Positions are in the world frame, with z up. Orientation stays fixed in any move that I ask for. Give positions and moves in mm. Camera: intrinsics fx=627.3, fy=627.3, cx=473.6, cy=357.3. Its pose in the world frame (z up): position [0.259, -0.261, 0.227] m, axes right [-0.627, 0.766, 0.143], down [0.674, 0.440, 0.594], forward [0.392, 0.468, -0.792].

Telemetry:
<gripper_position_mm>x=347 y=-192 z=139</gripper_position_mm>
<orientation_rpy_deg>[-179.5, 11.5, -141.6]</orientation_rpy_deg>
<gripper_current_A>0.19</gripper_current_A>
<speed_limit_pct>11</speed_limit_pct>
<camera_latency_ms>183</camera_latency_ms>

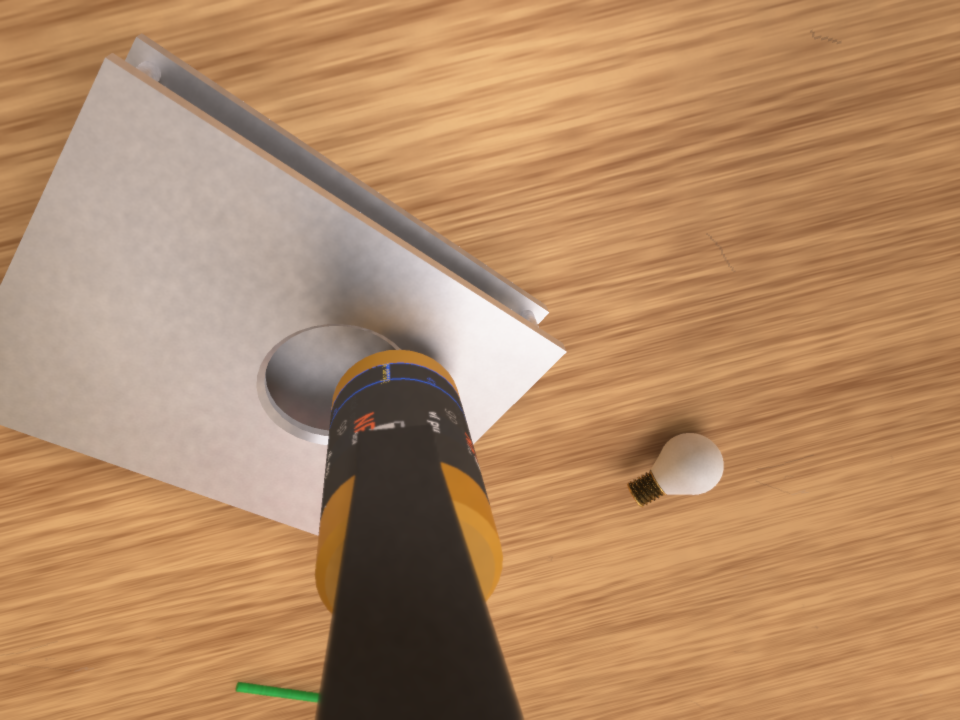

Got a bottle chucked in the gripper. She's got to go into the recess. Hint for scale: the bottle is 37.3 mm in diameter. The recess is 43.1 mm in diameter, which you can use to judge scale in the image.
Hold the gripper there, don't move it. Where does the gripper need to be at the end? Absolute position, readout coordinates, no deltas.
x=347 y=-192 z=139
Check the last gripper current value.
0.19 A
